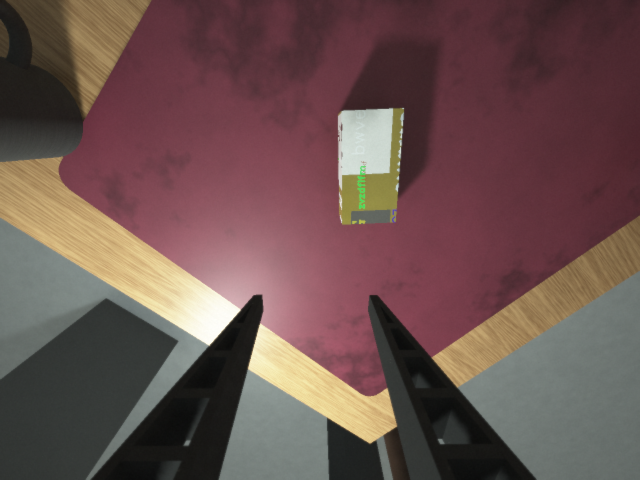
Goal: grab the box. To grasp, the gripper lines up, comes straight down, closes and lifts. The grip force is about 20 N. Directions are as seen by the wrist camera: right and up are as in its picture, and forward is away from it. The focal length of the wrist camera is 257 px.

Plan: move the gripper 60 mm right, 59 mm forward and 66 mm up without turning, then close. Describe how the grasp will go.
A finger hits the box on the way in.

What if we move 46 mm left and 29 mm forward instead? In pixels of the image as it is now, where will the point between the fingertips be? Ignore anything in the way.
[251, 292]

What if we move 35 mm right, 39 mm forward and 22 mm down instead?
[363, 319]

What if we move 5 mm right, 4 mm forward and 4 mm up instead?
[324, 293]

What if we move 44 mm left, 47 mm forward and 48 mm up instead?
[259, 225]

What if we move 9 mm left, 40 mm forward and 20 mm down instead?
[304, 316]

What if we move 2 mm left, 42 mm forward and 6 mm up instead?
[313, 280]

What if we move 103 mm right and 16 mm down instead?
[491, 330]
